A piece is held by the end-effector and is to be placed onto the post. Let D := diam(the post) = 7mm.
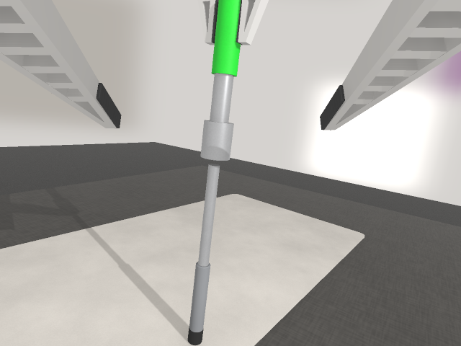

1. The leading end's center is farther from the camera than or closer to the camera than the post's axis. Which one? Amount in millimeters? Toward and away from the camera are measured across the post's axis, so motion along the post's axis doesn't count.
Unclear from this view: probably between 9 mm closer and 5 mm farther. I'd look again from closer, or from another side.

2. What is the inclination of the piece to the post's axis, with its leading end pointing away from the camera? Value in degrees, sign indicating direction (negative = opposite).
0

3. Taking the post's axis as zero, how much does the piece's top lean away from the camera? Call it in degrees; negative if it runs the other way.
0

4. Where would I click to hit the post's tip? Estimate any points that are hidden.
(214, 164)

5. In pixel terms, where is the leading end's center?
(215, 158)

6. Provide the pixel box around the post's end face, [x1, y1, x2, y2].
[208, 163, 219, 166]

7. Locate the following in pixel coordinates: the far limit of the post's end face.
(214, 163)

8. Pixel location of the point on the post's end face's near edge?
(214, 165)

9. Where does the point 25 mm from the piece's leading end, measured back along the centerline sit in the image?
(219, 116)

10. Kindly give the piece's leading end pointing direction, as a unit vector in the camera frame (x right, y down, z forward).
[-0.11, 0.97, 0.20]

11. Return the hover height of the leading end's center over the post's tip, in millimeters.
4

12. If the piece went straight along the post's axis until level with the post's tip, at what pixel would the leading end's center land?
(214, 164)

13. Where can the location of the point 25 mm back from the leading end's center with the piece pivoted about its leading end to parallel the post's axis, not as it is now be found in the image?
(219, 116)
